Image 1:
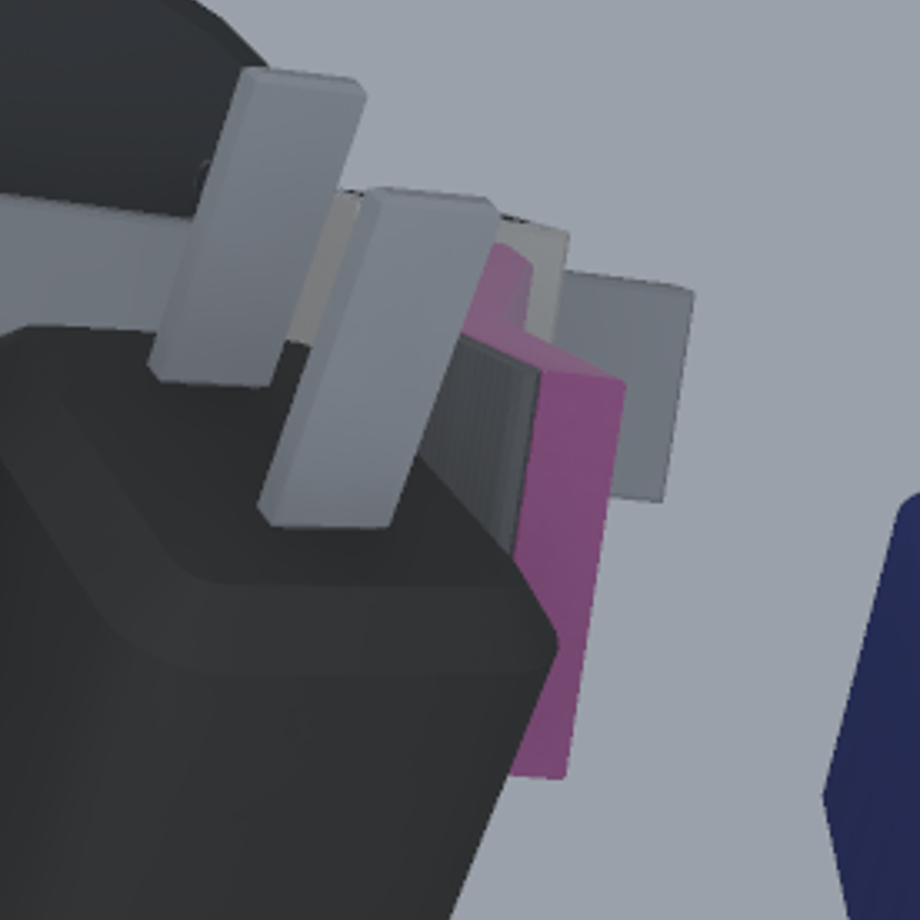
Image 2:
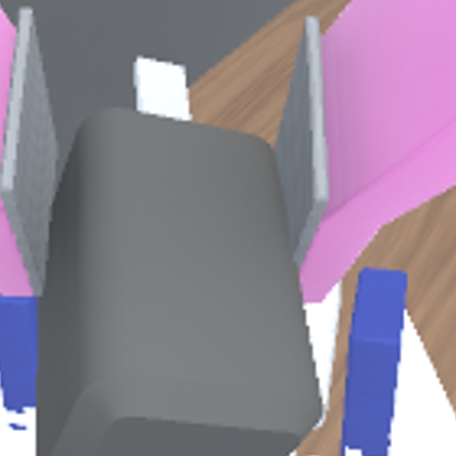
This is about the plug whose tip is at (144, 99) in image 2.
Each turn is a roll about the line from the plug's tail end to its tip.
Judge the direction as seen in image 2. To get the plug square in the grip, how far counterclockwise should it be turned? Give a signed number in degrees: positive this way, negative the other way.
+17

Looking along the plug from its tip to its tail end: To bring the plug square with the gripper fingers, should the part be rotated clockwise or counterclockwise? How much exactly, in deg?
17° clockwise

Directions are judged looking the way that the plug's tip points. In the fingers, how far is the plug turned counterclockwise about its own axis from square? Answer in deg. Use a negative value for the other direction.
-17
